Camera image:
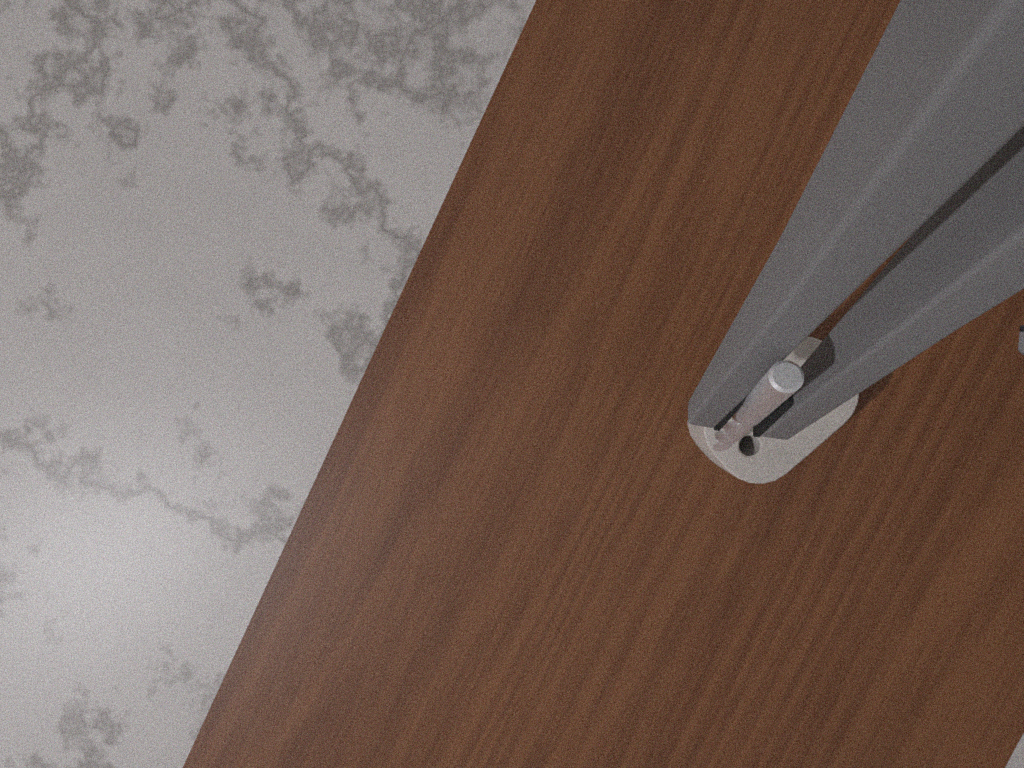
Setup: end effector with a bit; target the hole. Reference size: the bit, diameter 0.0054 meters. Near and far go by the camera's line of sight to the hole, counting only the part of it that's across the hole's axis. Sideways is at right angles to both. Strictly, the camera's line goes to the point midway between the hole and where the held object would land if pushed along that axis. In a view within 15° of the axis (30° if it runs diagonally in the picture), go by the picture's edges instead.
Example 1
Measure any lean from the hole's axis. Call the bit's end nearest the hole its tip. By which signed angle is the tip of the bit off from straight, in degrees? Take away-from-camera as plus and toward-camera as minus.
+12°

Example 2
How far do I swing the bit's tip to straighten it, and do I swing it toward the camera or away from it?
12°, toward the camera

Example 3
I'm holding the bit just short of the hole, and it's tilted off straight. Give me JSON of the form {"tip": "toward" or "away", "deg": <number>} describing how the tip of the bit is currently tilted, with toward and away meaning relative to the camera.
{"tip": "away", "deg": 12}

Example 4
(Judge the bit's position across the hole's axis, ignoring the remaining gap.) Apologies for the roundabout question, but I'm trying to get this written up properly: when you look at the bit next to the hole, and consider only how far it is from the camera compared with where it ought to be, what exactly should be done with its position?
Move it farther from the camera

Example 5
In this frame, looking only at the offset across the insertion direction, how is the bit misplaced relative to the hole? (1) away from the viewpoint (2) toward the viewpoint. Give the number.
2

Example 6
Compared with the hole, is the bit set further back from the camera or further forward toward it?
Further forward

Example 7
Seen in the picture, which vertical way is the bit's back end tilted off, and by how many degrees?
Up, 11°

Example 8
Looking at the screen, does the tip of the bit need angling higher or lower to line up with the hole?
Higher

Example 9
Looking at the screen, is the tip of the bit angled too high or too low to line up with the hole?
Too low
